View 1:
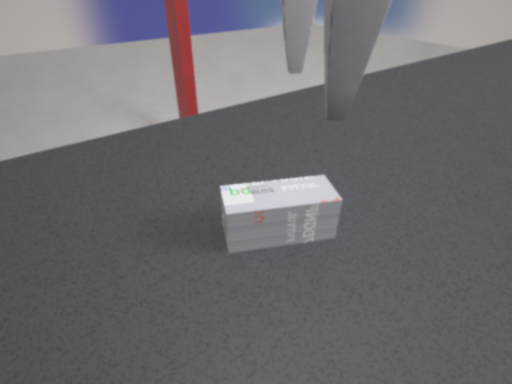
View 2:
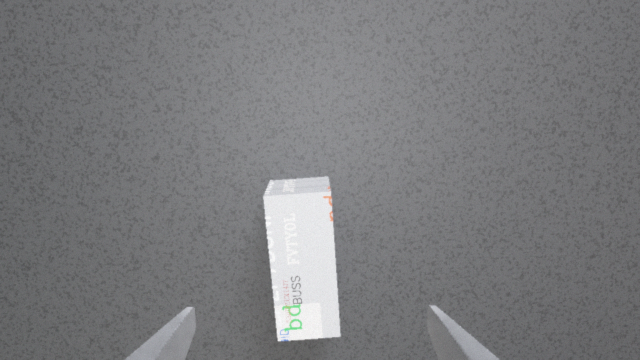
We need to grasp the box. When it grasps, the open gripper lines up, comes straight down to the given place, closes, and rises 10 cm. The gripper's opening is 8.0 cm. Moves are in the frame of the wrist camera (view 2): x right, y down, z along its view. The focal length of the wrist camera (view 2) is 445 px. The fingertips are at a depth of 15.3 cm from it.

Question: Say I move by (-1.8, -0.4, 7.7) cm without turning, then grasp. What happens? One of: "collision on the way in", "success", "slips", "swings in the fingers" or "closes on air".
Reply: success
